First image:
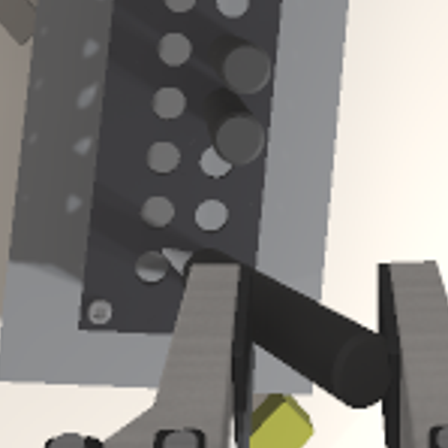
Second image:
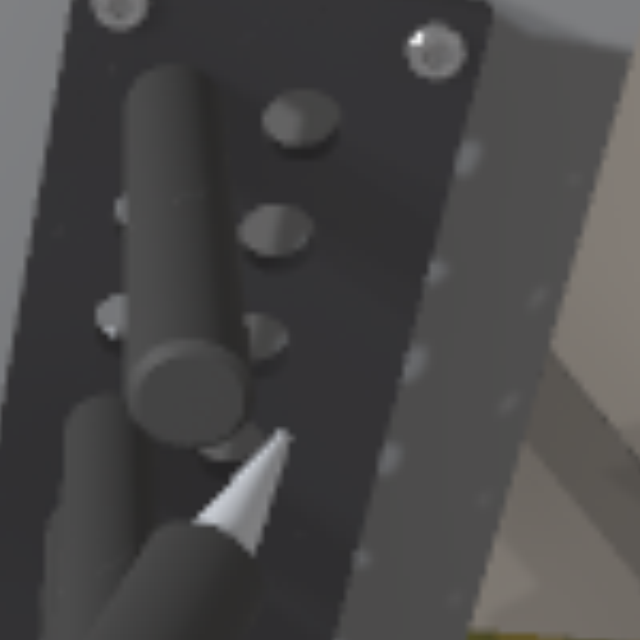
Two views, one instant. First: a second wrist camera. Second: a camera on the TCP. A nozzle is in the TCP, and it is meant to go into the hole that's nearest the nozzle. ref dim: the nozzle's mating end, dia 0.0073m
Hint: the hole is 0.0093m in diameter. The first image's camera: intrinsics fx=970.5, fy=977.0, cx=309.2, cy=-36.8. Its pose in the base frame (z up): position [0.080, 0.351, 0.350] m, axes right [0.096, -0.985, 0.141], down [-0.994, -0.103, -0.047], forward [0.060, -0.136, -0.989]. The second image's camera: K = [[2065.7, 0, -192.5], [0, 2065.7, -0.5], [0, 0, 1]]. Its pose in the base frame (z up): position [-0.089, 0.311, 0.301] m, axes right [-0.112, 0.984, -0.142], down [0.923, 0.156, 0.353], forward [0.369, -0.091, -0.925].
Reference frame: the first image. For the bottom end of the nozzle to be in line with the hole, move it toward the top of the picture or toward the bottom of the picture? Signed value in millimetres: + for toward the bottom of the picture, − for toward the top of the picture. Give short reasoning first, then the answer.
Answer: Tip at (164, 250), hole at (157, 213)
Gap along the axis ≈ 43.9 mm
Pushed straight in, it lands at (165, 212)
Its miss has a component of 0.8 px toward the top of the picture
Scale that way ≈ 3.64 px/mm
Offset = 0.8 / 3.64 = 0.2 mm
Answer: 0.2

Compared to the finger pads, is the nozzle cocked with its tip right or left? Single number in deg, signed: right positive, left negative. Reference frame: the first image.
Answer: -28

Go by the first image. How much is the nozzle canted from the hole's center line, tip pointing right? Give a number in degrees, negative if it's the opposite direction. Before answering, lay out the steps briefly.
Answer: Tip at (164, 250)
50 mm back along its center line: (255, 304)
If it were straight, that would be at (163, 317)
The difference has a component of 92.9 px right
At about 5.38 px/mm, that's 92.9 / 5.38 = 17.3 mm
Its tail end leans asin(17.3 / 50) = 20° that way, so its tip points left
Answer: -20

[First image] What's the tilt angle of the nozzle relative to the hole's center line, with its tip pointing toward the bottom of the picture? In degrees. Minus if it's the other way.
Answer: 1
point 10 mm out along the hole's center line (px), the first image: (156, 221)
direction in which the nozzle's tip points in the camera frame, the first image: [-0.47, 0.05, 0.88]
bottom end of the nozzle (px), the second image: (283, 437)
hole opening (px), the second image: (277, 238)
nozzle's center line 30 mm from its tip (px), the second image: (187, 602)
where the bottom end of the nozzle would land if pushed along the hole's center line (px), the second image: (257, 238)
